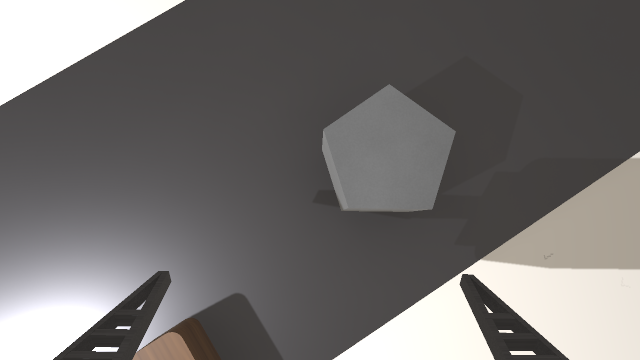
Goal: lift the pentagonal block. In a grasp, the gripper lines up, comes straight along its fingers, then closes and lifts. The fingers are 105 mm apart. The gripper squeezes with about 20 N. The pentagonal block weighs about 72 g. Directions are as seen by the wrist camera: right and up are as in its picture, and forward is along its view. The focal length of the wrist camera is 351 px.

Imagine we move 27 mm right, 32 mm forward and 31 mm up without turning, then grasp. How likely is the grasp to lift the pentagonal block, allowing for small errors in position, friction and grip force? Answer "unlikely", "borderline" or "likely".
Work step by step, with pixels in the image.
Open fingertips: (259, 189) and (491, 191)
Their height above the table: 24 mm
Way in: clear.
The fingers overlap it by 18 mm from their tips.
Width at the pads: 39 mm
Once gripped, the pads press on it about 20° from head-on.
Weight: about 72 g
Center of mass: (380, 160)
The pads can hold that.
Answer: likely
